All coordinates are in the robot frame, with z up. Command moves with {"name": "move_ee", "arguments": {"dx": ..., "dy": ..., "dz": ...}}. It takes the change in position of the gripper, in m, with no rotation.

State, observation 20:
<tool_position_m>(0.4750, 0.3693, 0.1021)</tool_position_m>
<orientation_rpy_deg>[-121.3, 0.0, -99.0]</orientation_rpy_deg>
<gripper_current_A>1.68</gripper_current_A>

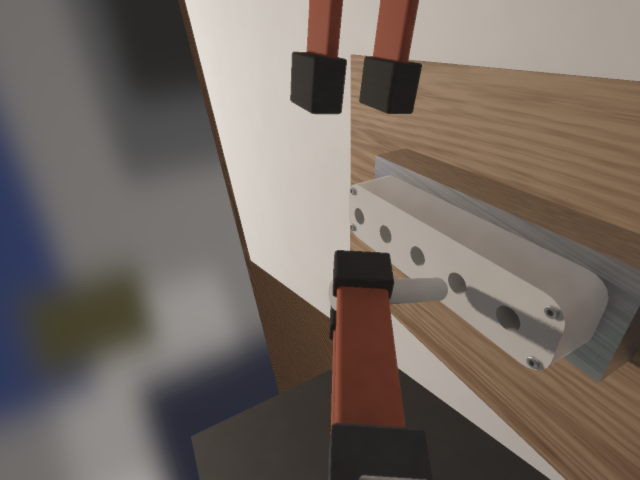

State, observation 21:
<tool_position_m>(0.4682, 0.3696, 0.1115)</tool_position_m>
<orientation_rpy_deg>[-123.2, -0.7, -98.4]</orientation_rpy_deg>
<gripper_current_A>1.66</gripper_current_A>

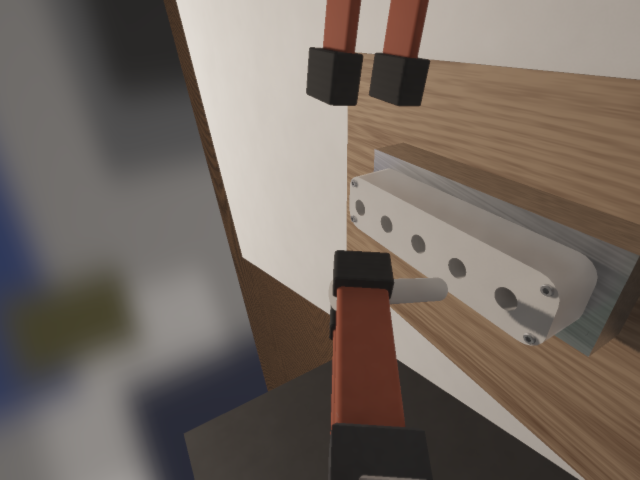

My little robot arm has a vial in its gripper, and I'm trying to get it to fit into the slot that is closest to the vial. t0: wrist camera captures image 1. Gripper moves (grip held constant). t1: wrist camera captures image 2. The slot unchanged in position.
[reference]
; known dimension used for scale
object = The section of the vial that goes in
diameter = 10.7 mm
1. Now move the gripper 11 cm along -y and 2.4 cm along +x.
{"name": "move_ee", "arguments": {"dx": 0.0240, "dy": -0.1100, "dz": 0.0000}}

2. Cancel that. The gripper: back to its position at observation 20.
{"name": "move_ee", "arguments": {"dx": 0.0068, "dy": -0.0003, "dz": -0.0094}}
